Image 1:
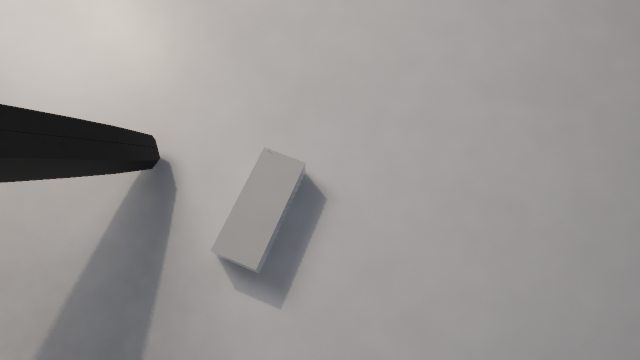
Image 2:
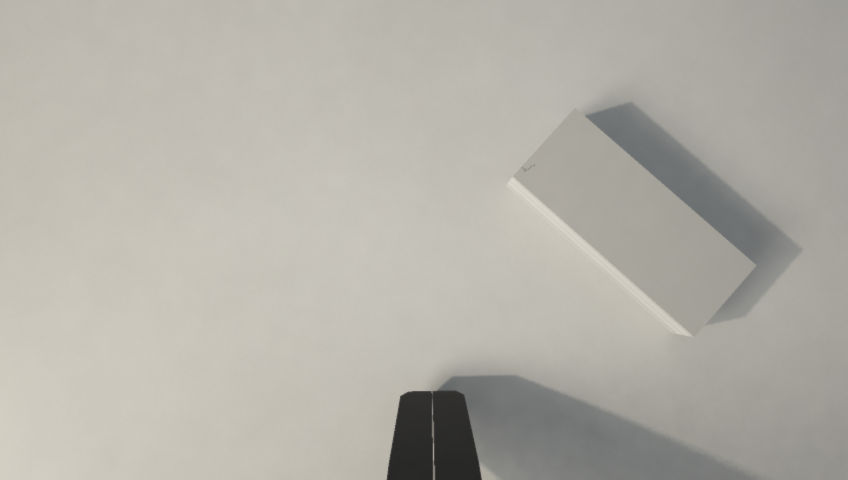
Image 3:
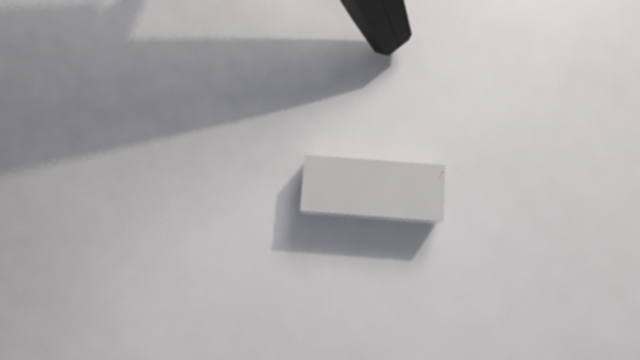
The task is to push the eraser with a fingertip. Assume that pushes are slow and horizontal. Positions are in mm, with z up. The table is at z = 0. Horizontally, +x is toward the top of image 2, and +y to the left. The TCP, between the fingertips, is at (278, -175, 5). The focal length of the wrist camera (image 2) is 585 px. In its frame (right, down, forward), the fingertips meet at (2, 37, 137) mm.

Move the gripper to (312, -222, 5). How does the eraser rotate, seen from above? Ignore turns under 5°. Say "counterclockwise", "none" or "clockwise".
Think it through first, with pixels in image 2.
The push goes from (432, 397) to (630, 251).
In image 2, it goes mostly right.
The center of mass is at (625, 223).
The push's line passes below the center of mass.
Pushing right, below the center of mass, turns it counterclockwise.
Answer: counterclockwise
